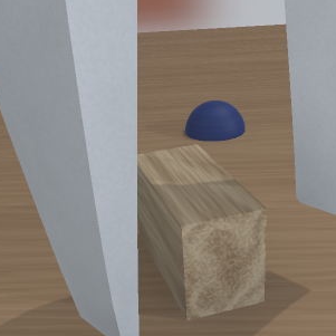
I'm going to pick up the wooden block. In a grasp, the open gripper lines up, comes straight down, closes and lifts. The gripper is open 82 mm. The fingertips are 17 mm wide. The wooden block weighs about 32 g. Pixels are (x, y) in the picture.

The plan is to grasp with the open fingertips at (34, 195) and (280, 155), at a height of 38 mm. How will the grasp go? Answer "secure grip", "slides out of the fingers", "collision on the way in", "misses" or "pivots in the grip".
misses
